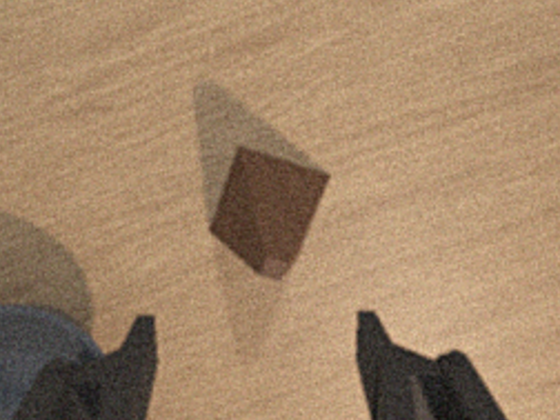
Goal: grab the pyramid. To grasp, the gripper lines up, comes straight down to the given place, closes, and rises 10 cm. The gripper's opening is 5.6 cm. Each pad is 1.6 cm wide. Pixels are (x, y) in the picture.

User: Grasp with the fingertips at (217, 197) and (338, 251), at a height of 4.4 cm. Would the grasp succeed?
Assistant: Yes.
